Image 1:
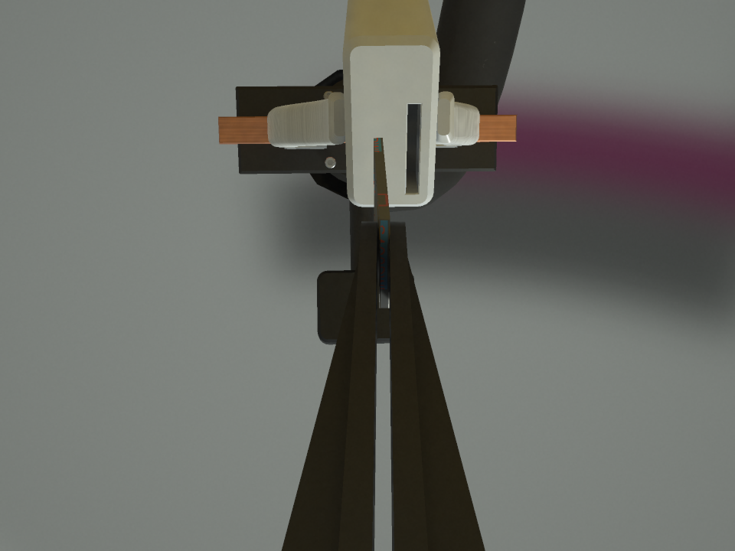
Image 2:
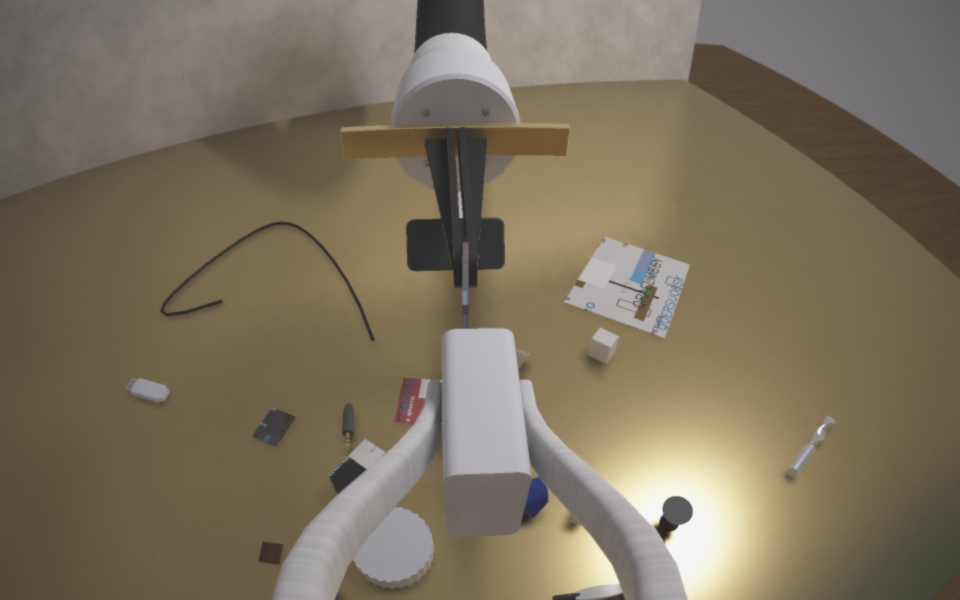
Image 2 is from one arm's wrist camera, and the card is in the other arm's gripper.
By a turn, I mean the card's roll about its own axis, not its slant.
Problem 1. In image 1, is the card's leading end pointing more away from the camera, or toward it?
away
